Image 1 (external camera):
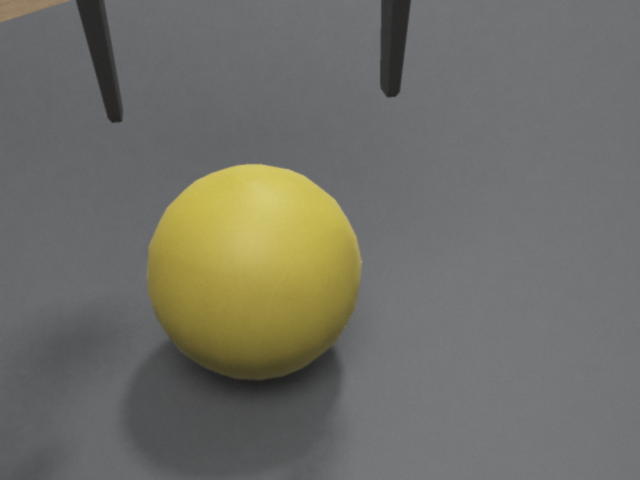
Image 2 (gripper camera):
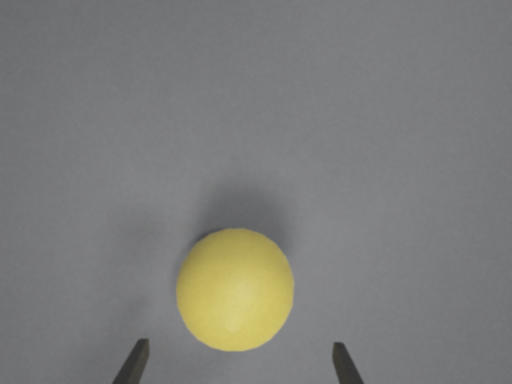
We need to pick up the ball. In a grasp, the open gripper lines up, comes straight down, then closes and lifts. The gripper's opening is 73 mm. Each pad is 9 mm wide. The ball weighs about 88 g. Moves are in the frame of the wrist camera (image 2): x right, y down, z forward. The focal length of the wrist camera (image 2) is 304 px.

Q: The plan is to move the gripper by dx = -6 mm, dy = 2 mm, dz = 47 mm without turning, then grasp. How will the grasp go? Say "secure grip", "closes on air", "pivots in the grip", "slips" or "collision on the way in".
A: secure grip
